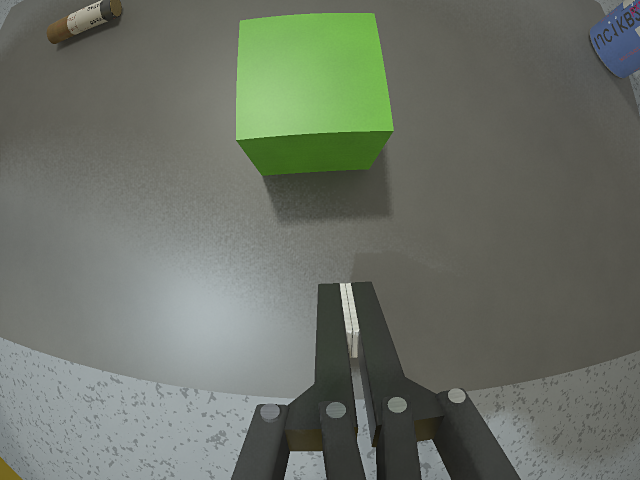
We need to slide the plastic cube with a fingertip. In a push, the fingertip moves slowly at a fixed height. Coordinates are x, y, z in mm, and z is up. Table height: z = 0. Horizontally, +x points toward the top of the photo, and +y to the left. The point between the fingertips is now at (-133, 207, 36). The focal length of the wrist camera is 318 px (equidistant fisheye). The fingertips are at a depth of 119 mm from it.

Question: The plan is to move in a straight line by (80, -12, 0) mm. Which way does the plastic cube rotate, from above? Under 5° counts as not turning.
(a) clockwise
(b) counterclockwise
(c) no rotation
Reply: b
